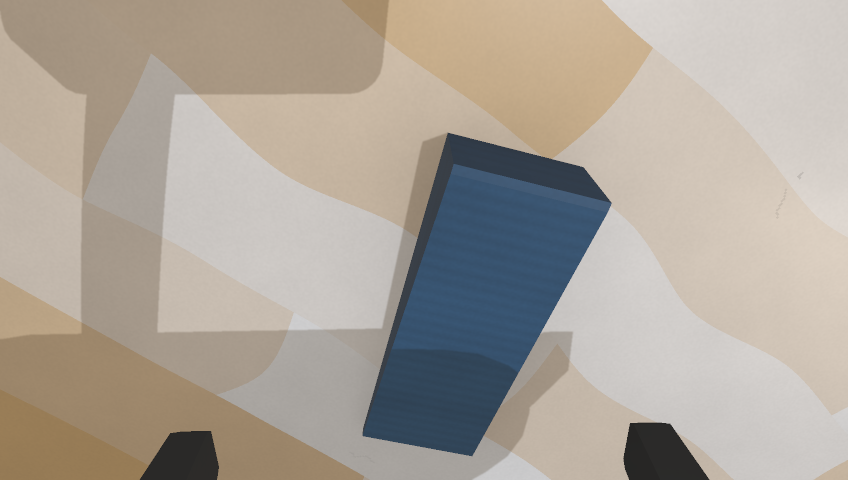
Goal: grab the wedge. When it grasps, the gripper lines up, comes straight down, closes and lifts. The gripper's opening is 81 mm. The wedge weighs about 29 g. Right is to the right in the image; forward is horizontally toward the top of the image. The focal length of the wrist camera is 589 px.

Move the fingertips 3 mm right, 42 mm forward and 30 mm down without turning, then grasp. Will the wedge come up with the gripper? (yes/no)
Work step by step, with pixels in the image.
Open fingertips: (242, 192) and (626, 186)
Their height above the table: 7 mm
Way in: clear.
The fingers overlap it by 14 mm from their tips.
Width at the pads: 31 mm
Once gripped, the pads press on it head-on.
Weight: about 29 g
Center of mass: (476, 290), 27 mm horizontally from the middle of where it's gripped
The pads can hold that.
Answer: yes
